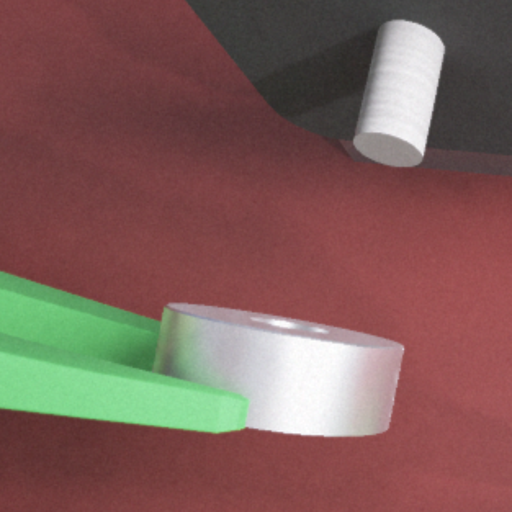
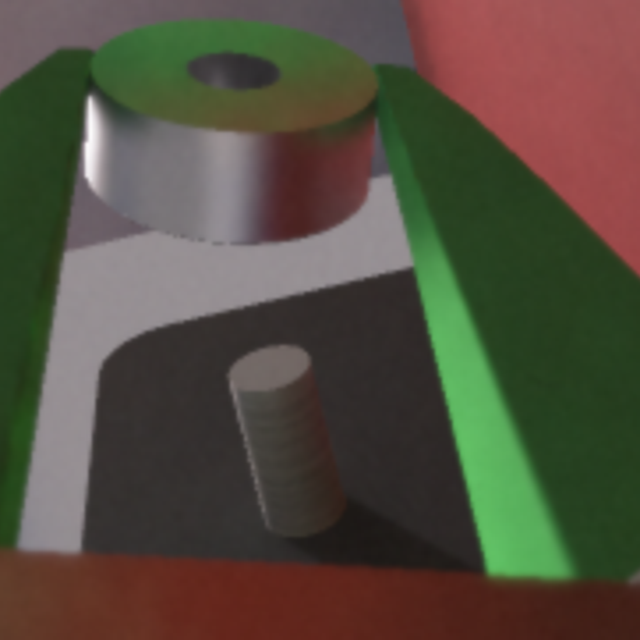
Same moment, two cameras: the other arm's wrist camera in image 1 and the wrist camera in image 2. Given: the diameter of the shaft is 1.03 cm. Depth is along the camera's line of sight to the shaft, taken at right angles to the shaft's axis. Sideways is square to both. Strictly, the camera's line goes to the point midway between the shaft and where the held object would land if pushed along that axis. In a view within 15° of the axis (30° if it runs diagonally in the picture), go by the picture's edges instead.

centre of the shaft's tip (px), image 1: (388, 150)
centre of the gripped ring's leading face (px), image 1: (290, 325)
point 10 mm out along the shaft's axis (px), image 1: (375, 209)
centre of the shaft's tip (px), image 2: (269, 368)
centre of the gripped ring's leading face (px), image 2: (227, 174)
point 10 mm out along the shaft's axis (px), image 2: (250, 292)
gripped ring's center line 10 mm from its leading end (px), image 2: (232, 92)
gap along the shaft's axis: 28.8 mm
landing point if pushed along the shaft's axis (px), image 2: (285, 405)
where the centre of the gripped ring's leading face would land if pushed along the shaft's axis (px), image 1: (332, 149)
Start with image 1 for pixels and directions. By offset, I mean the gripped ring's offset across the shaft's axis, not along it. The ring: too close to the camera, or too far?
Too far
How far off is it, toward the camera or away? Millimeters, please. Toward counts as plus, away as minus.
-5.1 mm
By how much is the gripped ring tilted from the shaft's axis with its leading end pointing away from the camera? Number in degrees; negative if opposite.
-17
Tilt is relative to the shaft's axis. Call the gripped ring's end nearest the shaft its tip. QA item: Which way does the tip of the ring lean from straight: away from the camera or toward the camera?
The tip leans 17° toward the camera.
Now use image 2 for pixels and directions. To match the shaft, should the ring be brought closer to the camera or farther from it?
Farther
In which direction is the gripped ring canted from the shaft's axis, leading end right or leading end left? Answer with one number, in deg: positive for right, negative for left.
-16
